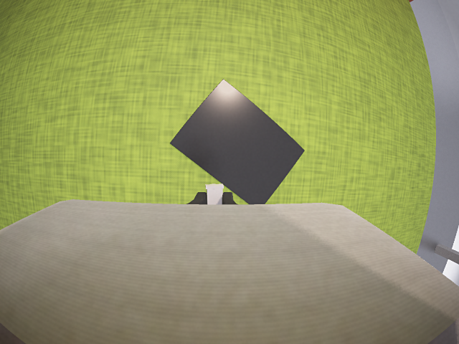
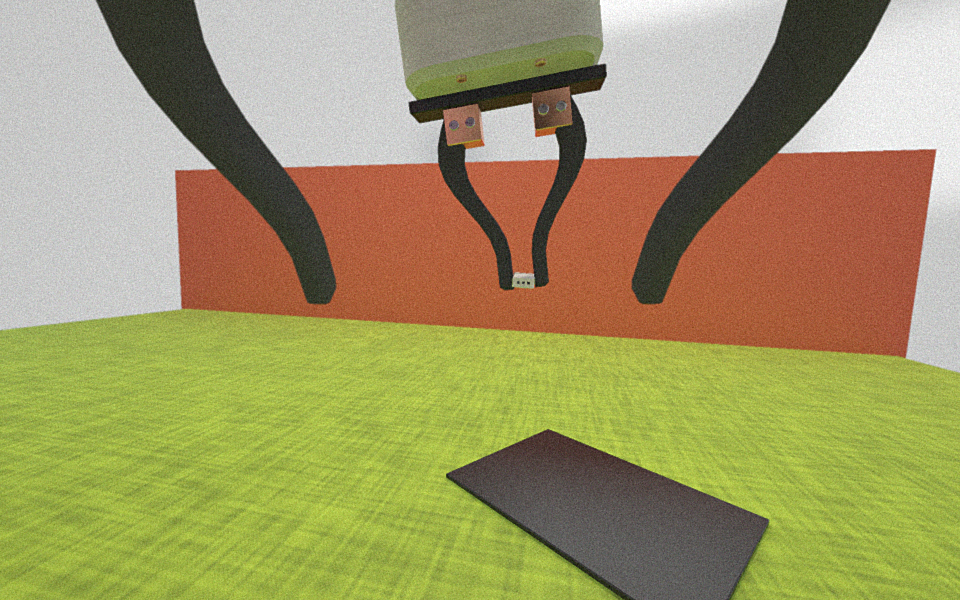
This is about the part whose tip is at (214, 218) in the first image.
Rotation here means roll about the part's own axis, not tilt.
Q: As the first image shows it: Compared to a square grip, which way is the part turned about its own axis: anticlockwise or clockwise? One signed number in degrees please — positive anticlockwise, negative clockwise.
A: +11
